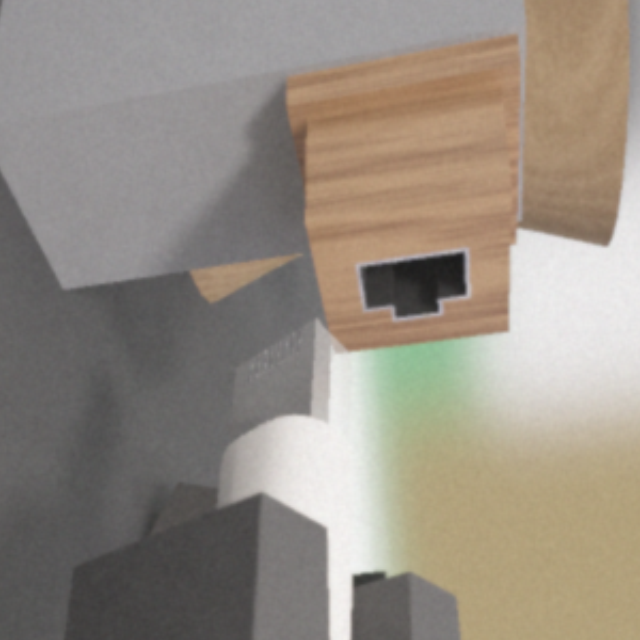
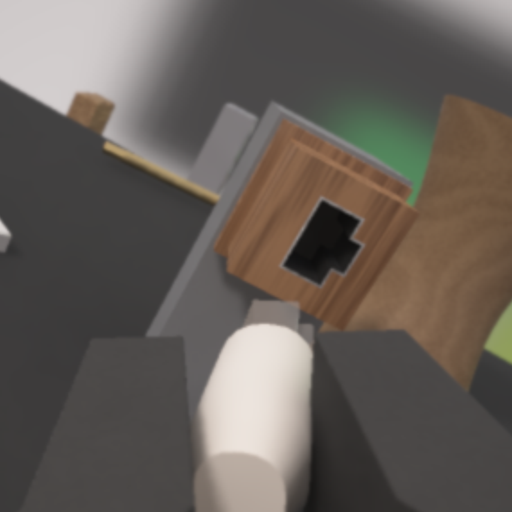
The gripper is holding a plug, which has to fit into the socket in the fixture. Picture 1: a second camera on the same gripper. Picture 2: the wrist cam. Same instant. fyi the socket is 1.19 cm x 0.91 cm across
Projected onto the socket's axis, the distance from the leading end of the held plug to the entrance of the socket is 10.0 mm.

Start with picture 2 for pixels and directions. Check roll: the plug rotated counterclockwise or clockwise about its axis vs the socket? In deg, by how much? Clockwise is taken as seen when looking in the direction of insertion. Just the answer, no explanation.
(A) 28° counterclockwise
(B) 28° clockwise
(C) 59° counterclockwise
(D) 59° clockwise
A

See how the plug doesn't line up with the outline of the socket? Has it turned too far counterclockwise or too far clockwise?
counterclockwise

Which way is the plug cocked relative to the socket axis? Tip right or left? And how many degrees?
Right, 6°

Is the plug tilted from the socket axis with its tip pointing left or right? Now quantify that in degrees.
Right, 6°

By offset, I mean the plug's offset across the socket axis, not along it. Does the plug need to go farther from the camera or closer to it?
Closer to the camera, by 9.4 mm.

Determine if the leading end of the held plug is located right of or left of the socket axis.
Left

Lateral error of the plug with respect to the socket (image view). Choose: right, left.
Left

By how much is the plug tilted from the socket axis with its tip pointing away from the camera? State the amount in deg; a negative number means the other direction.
+5

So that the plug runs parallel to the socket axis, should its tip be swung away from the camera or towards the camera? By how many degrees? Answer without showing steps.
Towards, 5°
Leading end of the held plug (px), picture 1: (293, 360)
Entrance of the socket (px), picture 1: (413, 280)
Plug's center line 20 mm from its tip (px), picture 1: (284, 495)
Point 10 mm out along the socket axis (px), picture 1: (416, 349)
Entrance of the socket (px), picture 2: (321, 243)
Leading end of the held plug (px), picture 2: (275, 338)
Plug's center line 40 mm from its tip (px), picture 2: (244, 477)
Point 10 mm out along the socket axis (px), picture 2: (329, 260)
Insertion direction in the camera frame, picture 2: [0.09, -0.34, 0.94]
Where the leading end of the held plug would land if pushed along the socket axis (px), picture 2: (272, 314)
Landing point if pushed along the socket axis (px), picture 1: (294, 293)

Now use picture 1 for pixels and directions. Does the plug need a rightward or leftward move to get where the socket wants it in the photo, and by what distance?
Rightward, 13.9 mm

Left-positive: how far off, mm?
13.9 mm
